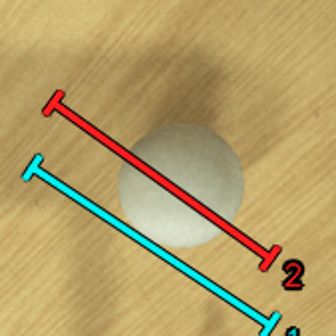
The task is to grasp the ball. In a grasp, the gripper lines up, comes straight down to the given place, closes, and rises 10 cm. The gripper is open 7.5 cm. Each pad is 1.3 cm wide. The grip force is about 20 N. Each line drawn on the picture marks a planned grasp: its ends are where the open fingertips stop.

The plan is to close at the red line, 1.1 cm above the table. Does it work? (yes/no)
yes
